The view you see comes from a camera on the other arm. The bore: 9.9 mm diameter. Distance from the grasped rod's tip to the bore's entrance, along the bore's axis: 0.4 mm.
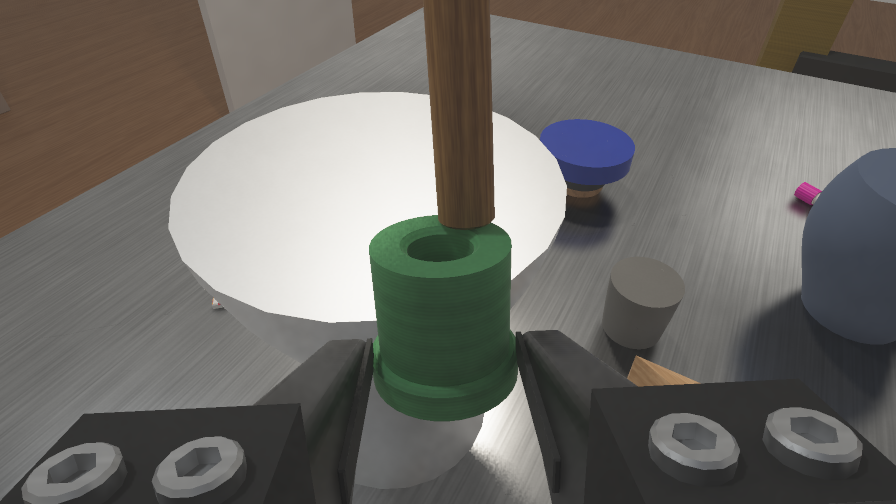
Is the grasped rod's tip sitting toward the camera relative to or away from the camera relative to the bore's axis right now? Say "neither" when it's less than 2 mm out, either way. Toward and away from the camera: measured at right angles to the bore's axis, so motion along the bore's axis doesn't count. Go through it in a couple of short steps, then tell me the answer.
Leading end at (466, 220), bore at (440, 242)
Gap along the axis ≈ 0.4 mm
Pushed straight in, it lands at (466, 222)
Its miss has a component of 19.4 px away from the camera
Scale that way ≈ 2.78 px/mm
Offset = 19.4 / 2.78 = 7.0 mm
Answer: Away
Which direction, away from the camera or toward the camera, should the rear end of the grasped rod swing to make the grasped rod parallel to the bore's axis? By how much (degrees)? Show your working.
If it were straight, the grasped rod would be seen about 66° from end-on
It's seen about 69° from end-on
Its rear end leans 69 - 66 = 3° away from the camera, so its leading end points toward the camera
Answer: Toward, 3 degrees
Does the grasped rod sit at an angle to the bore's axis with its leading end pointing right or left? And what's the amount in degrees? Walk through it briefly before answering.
Leading end at (466, 220)
30 mm back along its center line: (456, 11)
If it were straight, that would be at (462, 11)
The difference has a component of 5.8 px left
At about 7.51 px/mm, that's 5.8 / 7.51 = 0.8 mm
Its rear end leans asin(0.8 / 30) = 2° that way, so its leading end points right
Answer: Right, 2 degrees
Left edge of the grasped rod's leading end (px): (441, 221)
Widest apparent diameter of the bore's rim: 68 px
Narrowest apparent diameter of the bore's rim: 30 px
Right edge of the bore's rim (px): (474, 241)
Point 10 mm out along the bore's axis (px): (437, 177)
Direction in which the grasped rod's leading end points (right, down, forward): [0.05, 0.91, 0.41]
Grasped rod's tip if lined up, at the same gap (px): (440, 240)
